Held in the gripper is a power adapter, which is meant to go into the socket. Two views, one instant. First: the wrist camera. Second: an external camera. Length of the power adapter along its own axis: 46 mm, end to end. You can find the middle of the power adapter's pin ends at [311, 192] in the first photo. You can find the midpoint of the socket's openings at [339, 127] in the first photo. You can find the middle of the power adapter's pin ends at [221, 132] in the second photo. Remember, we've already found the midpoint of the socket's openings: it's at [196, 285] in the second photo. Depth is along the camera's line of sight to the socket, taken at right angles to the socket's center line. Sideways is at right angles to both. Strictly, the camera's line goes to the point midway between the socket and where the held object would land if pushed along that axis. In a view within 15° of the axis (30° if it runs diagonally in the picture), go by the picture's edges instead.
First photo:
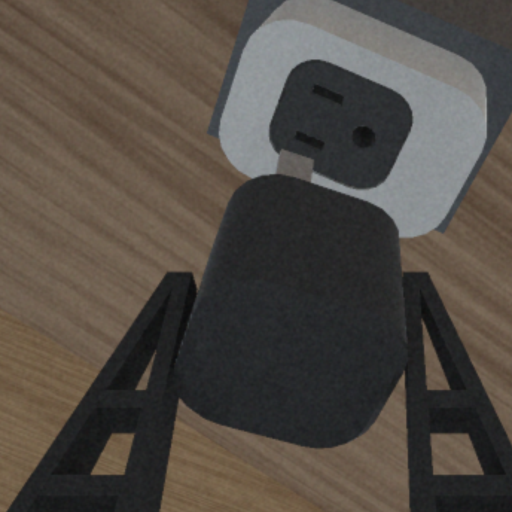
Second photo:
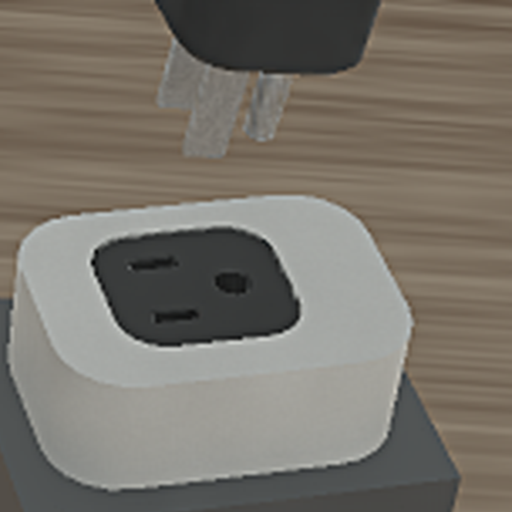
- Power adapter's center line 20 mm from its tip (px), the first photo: [303, 257]
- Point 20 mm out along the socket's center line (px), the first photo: [320, 170]
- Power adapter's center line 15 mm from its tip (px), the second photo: [248, 42]
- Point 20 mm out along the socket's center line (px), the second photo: [213, 178]
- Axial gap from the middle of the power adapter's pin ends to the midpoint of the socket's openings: 28.4 mm
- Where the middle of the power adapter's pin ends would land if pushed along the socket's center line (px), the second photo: [196, 286]
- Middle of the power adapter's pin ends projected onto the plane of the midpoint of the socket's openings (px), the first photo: [338, 128]

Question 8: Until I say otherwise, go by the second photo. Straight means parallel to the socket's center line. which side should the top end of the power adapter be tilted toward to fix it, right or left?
left

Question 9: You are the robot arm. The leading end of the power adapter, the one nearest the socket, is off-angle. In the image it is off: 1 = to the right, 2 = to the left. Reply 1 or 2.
2

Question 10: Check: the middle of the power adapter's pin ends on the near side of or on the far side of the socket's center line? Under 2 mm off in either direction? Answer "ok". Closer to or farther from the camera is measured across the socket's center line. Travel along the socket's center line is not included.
ok

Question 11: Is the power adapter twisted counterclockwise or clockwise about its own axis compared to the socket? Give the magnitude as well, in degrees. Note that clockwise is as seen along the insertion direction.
0°

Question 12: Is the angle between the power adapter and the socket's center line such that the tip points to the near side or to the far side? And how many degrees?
5° to the near side
